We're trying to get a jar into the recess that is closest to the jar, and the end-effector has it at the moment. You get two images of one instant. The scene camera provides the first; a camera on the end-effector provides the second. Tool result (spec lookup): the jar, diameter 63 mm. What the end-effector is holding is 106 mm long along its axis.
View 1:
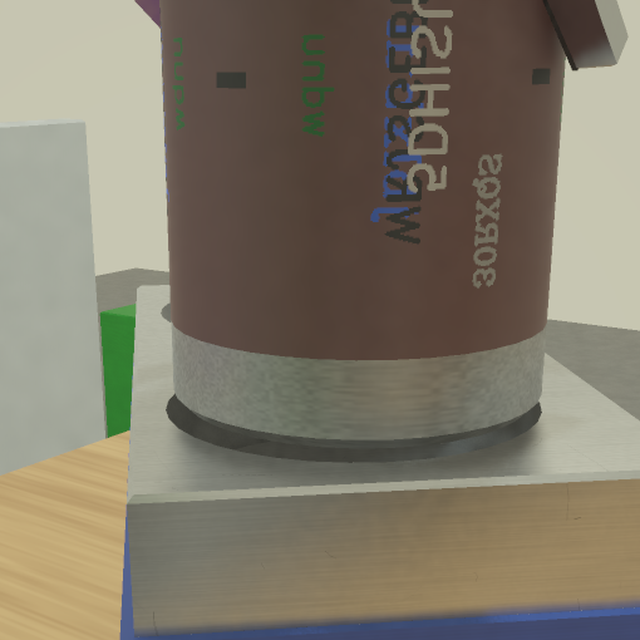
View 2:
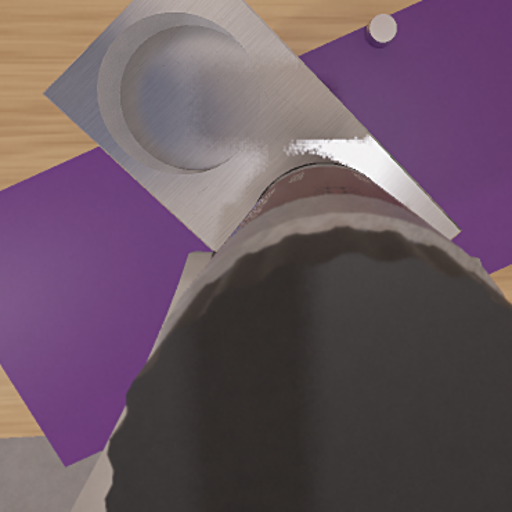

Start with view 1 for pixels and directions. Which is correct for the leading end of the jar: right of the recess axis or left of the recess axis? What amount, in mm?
Right, 0.6 mm

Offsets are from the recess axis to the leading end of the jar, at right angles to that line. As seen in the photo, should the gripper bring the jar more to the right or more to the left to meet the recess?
It should bring it more to the left.

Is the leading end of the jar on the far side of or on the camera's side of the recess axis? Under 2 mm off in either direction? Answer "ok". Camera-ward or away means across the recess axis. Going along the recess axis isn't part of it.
ok

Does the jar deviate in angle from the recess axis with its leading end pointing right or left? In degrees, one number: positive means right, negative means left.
0
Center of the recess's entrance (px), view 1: [351, 402]
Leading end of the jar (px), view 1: [355, 394]
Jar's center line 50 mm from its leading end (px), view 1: [360, 94]
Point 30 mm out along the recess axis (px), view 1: [352, 228]
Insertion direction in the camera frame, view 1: [0.02, 0.95, 0.32]
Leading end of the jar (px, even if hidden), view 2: [324, 236]
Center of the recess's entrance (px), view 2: [323, 236]
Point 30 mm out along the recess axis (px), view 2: [325, 261]
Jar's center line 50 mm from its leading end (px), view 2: [330, 287]
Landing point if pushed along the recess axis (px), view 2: [324, 235]
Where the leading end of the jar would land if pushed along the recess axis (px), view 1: [355, 402]
